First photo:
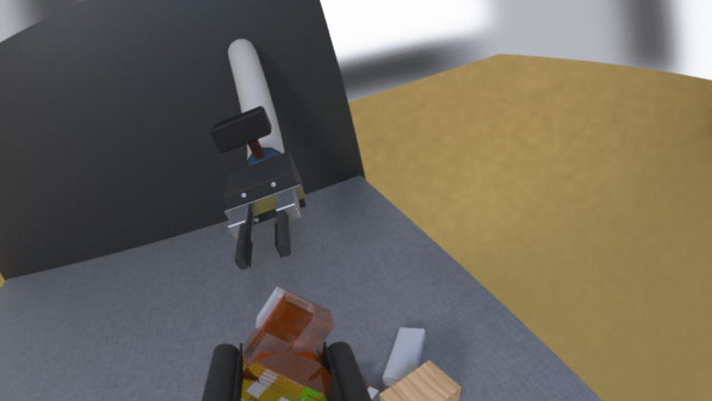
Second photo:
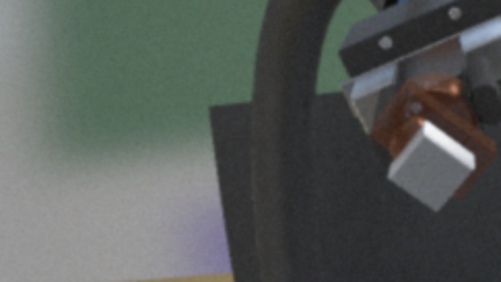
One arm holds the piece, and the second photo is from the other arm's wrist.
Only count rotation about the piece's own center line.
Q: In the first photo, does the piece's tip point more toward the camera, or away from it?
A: away
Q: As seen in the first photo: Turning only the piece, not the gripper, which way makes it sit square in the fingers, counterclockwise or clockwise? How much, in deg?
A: counterclockwise, 29°
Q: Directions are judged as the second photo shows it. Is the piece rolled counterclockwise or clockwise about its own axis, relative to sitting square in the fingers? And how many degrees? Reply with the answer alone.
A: counterclockwise, 29°
